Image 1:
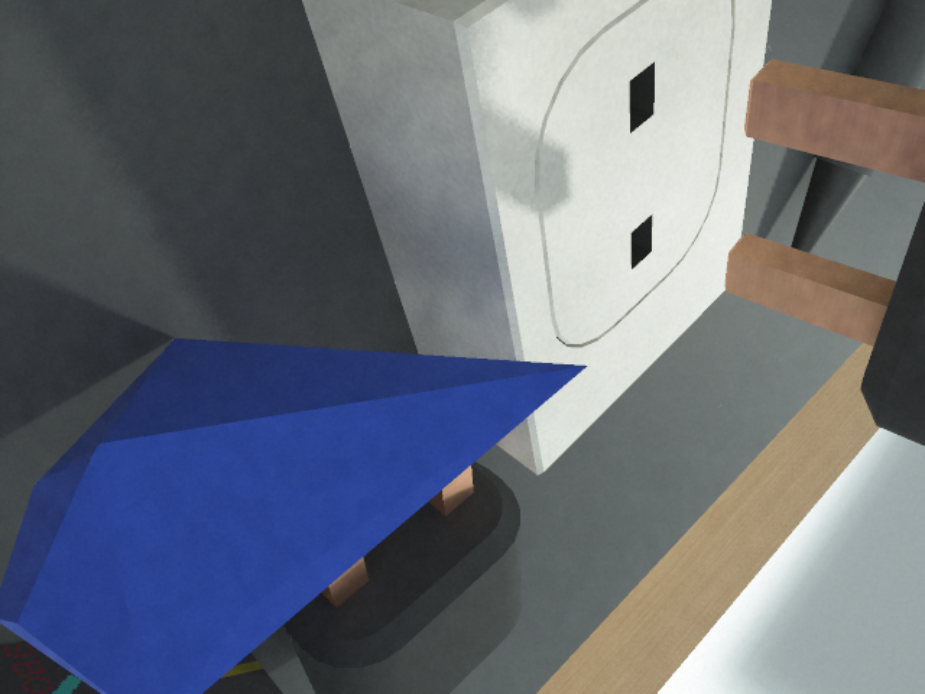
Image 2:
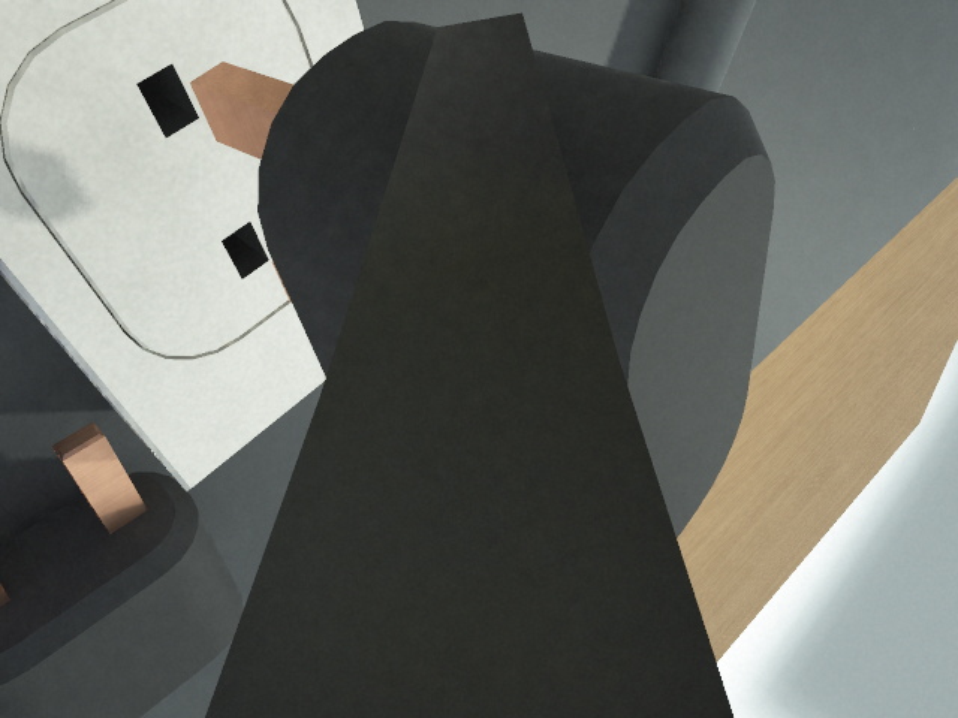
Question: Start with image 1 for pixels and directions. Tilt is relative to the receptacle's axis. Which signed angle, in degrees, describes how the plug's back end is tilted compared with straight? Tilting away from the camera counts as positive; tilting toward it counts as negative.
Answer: +5°
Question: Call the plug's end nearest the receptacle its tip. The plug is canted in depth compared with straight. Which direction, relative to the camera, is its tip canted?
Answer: Toward the camera
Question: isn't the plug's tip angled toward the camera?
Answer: yes
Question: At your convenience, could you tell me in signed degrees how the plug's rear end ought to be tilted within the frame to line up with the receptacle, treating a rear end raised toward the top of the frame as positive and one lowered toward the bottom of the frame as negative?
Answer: -5°
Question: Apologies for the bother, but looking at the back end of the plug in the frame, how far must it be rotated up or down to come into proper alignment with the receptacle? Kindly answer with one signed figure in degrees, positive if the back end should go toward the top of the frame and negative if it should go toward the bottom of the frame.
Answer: -5°
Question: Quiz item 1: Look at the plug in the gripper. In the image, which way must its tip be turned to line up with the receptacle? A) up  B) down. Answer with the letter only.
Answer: A
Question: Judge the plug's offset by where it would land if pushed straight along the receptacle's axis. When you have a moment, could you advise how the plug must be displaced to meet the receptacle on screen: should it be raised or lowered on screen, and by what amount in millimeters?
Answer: Lowered, 3.1 mm
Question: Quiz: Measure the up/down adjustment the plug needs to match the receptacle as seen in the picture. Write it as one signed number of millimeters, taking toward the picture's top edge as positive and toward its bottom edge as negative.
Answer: -3.1 mm
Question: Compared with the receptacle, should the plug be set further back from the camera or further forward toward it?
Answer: Further back
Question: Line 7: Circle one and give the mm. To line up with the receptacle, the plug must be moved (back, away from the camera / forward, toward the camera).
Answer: Back, away from the camera, 3.1 mm
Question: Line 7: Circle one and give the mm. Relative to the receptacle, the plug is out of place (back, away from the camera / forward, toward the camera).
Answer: Forward, toward the camera, 3.1 mm
